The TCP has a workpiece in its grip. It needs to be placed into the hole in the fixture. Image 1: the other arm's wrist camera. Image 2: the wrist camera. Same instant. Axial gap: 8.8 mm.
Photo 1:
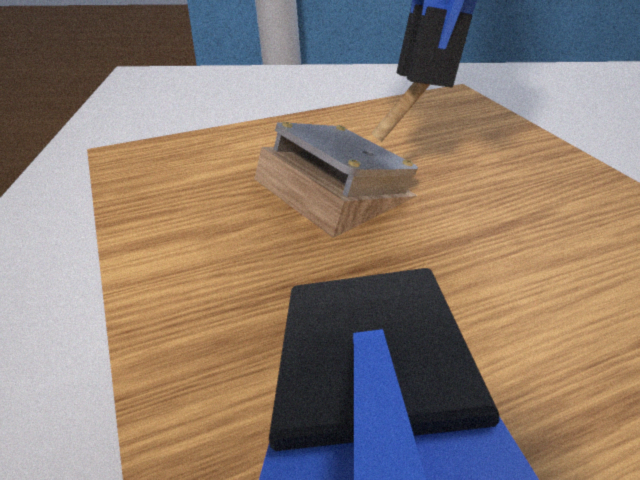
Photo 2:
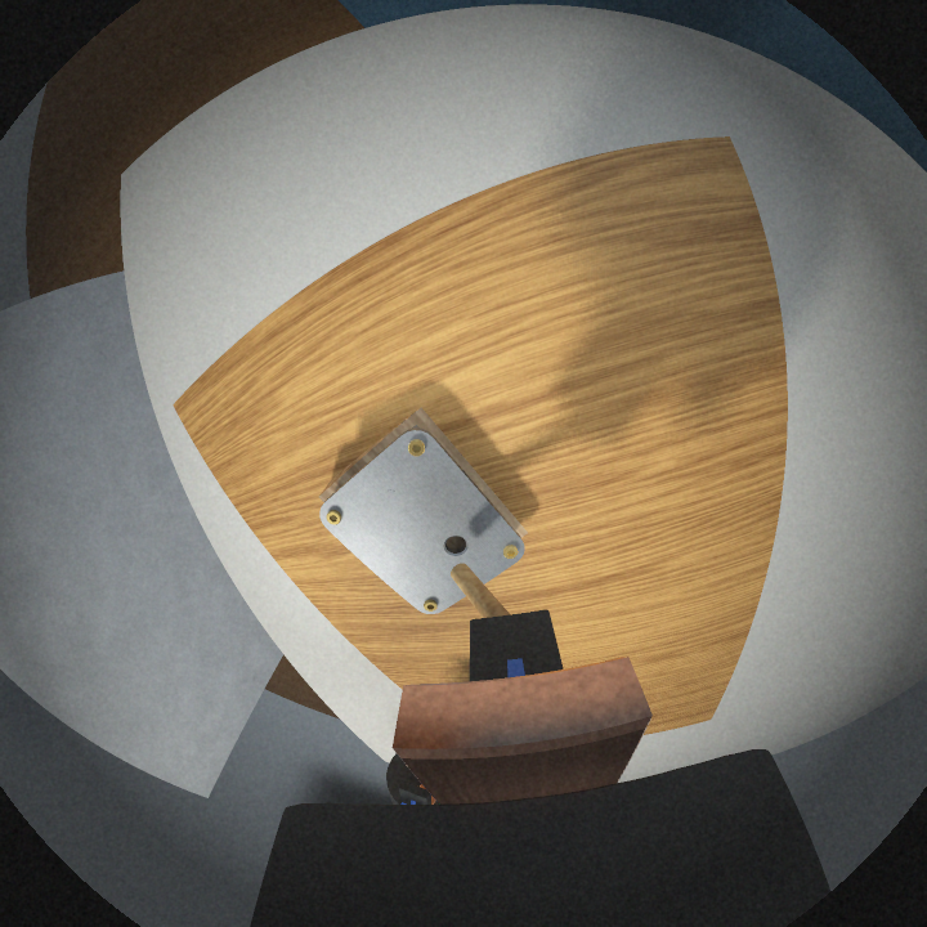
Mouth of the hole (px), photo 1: [368, 152]
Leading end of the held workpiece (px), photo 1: [376, 137]
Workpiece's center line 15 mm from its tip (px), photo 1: [398, 111]
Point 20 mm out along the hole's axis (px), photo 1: [381, 110]
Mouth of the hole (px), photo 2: [456, 545]
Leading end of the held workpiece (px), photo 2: [459, 571]
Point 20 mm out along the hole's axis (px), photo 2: [460, 582]
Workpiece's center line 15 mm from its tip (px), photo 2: [483, 599]
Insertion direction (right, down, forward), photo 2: [-0.08, -0.32, 0.95]
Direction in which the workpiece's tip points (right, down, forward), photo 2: [-0.45, -0.32, 0.83]
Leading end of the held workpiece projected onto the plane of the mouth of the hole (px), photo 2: [457, 556]
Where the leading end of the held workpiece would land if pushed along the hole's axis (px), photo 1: [370, 155]
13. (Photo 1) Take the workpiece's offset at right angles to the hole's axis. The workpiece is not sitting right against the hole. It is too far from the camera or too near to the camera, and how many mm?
Too near to the camera, by 4.0 mm.
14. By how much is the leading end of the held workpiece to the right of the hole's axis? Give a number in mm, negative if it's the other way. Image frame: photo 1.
+1.4
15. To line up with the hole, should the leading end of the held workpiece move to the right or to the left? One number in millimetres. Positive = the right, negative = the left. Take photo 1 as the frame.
-1.4
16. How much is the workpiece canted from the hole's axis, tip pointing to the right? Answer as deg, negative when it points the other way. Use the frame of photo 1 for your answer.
-23
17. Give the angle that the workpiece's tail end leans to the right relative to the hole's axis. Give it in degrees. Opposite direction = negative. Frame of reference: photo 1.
+23
